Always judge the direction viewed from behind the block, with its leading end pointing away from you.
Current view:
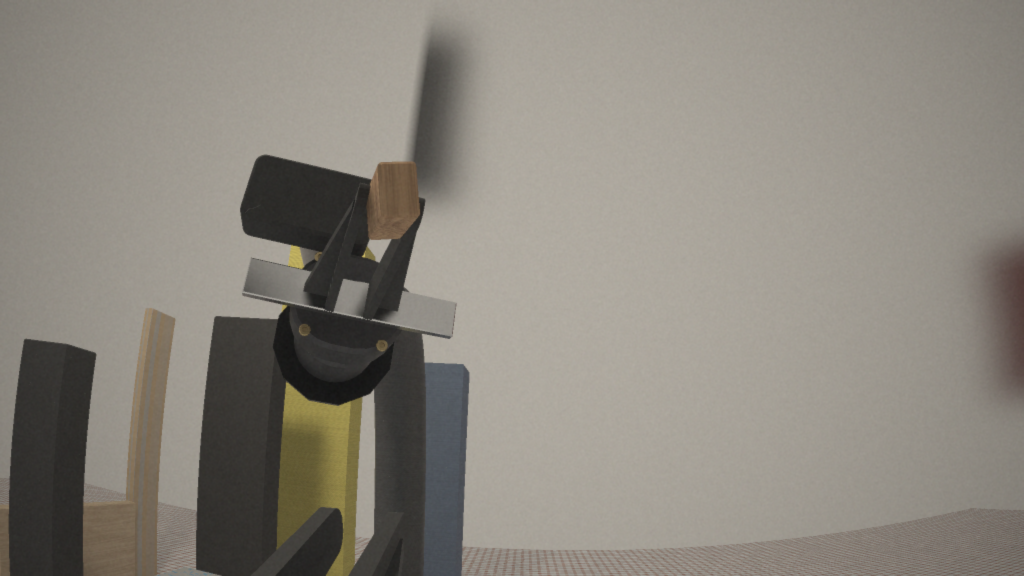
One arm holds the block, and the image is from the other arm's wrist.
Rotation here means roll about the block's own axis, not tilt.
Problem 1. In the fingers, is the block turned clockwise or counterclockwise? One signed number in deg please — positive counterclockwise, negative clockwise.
-17
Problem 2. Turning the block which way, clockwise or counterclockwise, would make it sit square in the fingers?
Counterclockwise
